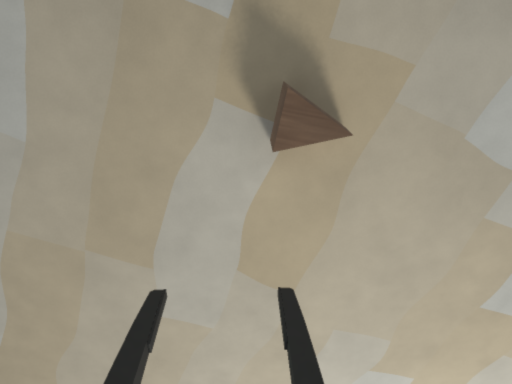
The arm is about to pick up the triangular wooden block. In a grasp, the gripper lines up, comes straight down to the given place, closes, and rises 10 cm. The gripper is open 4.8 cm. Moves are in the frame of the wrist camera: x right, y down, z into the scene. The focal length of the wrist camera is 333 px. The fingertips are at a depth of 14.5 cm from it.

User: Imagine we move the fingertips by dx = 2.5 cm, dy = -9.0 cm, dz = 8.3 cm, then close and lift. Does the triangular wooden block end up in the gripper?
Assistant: No

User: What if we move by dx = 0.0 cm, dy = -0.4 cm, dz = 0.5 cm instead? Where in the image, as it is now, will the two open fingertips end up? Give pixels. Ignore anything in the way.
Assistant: [169, 280] and [276, 279]

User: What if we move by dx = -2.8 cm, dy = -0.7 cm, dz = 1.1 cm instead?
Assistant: [112, 269] and [215, 268]

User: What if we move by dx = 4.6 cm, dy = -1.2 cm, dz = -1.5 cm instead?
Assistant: [275, 273] and [397, 271]

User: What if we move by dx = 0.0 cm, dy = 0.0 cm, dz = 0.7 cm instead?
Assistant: [171, 288] and [276, 286]
